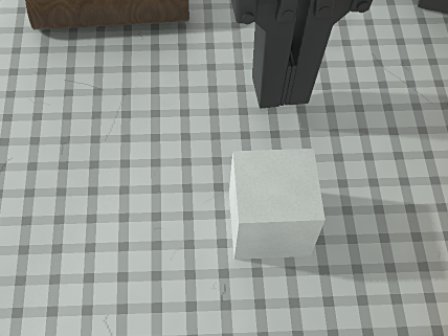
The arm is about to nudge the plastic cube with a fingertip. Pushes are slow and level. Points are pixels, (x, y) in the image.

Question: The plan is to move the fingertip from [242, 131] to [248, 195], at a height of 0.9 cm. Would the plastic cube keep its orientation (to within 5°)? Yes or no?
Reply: No
